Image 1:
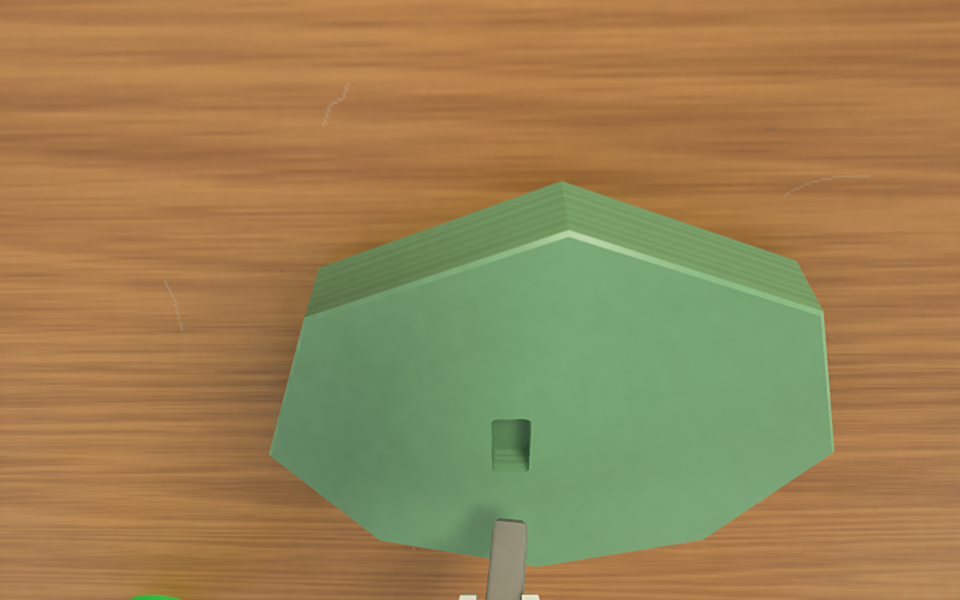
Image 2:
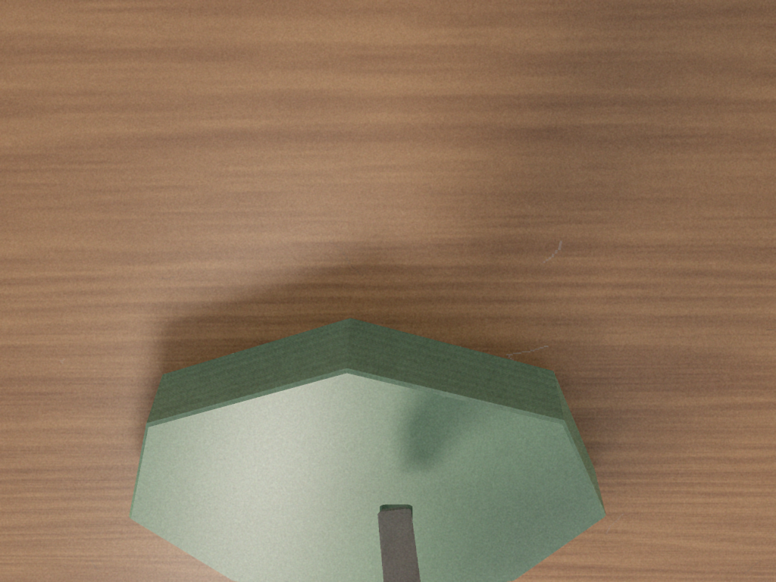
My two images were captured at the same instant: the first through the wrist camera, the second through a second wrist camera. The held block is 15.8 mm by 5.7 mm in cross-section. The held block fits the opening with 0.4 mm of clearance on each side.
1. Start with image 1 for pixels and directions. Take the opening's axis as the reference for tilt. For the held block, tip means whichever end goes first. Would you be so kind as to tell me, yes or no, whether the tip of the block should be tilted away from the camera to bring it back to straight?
Yes

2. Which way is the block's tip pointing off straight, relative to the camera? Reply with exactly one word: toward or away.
toward

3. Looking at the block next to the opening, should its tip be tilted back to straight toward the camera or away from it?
Its tip should be tilted back away from the camera.

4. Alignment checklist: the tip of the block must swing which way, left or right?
left

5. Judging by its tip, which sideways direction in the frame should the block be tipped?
Left

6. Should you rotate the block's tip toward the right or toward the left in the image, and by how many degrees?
Toward the left, 6°

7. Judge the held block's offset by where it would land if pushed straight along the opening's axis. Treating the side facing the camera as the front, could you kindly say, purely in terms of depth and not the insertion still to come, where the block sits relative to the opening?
Behind it
